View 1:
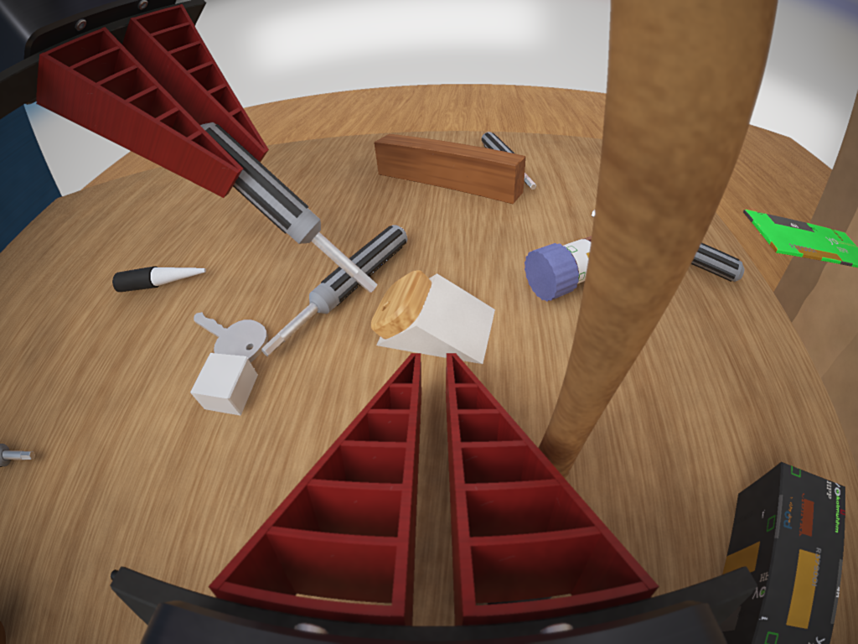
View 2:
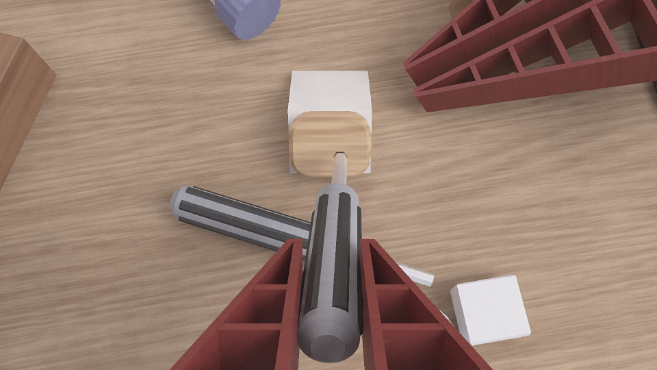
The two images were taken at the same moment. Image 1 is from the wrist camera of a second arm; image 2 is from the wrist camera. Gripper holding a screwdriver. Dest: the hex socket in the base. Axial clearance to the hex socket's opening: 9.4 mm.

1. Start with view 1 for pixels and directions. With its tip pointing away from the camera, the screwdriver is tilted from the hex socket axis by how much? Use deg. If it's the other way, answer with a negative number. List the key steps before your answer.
If it were straight, the screwdriver would be seen about 76° from end-on
It's seen about 80° from end-on
Its back end leans 80 - 76 = 4° away from the camera, so its tip points towards the camera
Answer: -4
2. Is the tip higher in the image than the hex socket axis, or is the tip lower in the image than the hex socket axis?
higher
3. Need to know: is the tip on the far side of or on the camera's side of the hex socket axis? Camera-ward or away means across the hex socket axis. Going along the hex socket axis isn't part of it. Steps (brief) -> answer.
View 1: tip at (373, 289), hex socket at (385, 305)
View 2: tip at (340, 158), hex socket at (339, 158)
Let g be the gap along the axis, d the offset away from view 1's camera, and s the offset downward in view 1
s ≈ -2.0 mm
In view 1 it looks 8.2 mm out along the axis: 0.96 g + 0.3 d = 8.2
In view 2 it looks 0.3 mm across the axis (right is positive): -0.71 d + 0.7 s = 0.3
Solving: g = 9.3 mm, d = -2.4 mm
Answer: camera's side
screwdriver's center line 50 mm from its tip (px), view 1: (283, 207)
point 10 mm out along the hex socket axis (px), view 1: (368, 290)
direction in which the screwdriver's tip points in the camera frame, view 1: [0.70, 0.63, 0.34]
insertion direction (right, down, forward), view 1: [0.67, 0.62, 0.40]
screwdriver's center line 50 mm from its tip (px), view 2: (335, 226)
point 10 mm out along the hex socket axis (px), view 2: (340, 167)
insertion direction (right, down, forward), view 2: [0.00, -0.38, 0.93]
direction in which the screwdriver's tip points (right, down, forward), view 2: [0.04, -0.43, 0.90]
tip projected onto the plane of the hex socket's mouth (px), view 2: (340, 150)
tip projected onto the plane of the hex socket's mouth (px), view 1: (390, 303)
